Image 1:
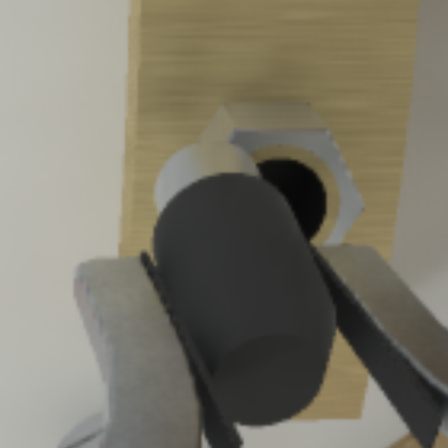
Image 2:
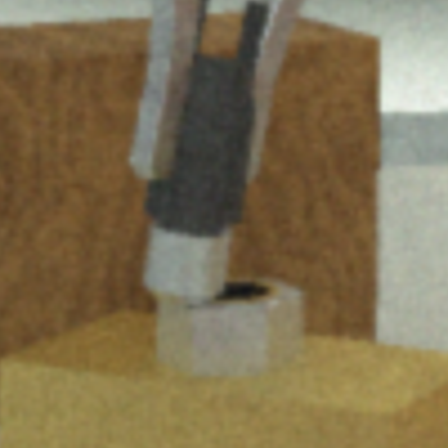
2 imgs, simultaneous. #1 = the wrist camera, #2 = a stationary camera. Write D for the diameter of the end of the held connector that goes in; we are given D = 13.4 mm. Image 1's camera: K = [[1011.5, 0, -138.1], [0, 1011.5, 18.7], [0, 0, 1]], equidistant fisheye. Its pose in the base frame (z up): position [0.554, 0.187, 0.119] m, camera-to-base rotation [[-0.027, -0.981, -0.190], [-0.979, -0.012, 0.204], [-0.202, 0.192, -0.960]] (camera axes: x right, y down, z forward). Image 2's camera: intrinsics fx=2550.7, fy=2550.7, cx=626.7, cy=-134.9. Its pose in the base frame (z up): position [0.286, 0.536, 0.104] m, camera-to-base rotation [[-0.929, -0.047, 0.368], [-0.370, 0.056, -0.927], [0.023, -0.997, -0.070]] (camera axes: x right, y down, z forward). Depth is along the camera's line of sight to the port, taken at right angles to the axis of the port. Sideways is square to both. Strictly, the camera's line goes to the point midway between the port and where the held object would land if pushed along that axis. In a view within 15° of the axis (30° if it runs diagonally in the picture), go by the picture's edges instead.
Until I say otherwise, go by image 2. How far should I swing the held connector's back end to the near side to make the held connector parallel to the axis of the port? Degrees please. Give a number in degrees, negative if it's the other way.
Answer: -1
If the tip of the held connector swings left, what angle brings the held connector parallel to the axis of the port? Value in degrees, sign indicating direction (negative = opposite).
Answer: -7
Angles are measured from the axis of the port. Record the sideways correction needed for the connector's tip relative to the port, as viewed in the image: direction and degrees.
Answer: Right, 7°
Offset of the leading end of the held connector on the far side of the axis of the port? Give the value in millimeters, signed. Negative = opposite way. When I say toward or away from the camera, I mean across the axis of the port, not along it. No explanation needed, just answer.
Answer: -6.3
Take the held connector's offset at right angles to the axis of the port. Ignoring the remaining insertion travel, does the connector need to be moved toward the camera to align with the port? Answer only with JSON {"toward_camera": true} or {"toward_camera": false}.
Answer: {"toward_camera": false}
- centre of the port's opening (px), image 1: [276, 208]
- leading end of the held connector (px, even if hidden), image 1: [205, 182]
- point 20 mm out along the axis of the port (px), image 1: [308, 276]
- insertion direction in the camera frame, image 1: [0.20, -0.19, 0.96]
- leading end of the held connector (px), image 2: [182, 296]
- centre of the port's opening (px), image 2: [230, 291]
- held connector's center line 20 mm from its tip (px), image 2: [197, 180]
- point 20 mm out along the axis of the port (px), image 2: [232, 175]
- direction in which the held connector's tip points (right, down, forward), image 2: [-0.14, 0.99, 0.07]
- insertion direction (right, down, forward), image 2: [-0.02, 1.00, 0.07]
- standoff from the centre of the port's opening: 0.7 mm
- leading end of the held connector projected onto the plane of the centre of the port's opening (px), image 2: [182, 300]
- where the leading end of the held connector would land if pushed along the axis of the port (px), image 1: [205, 180]
